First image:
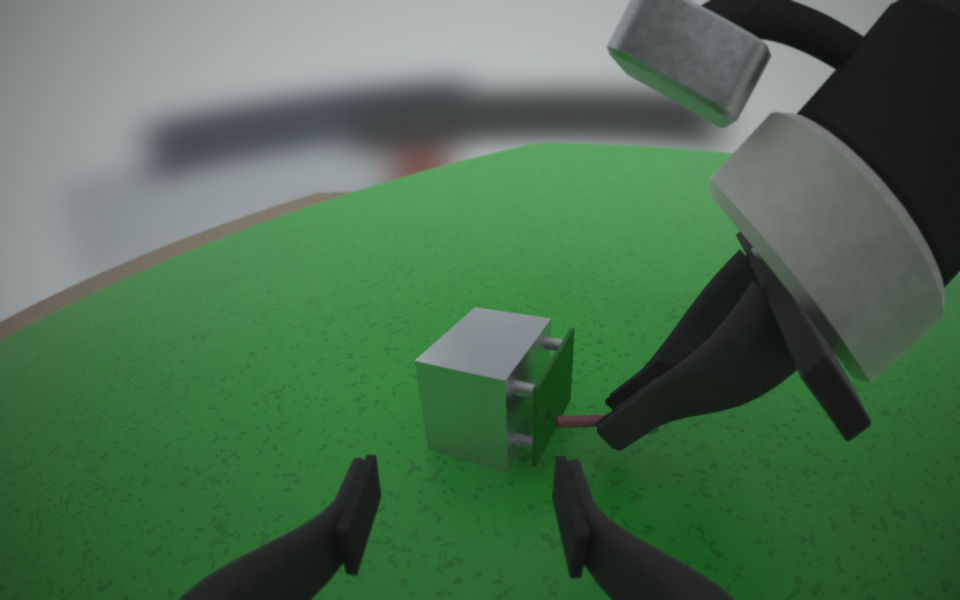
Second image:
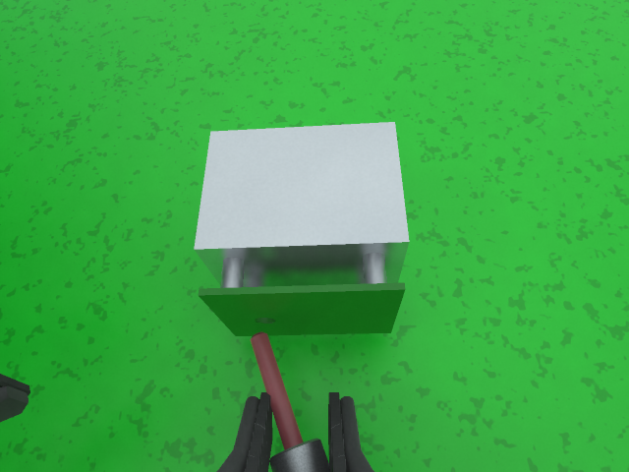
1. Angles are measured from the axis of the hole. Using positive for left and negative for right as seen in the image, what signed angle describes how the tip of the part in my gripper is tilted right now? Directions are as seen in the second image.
20°
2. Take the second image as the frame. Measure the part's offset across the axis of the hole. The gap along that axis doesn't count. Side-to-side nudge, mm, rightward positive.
1.5 mm
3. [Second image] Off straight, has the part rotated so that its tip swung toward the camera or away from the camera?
Away from the camera
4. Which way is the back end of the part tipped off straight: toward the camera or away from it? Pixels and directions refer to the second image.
The back end is tipped toward the camera.
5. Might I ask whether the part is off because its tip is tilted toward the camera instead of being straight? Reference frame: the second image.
No
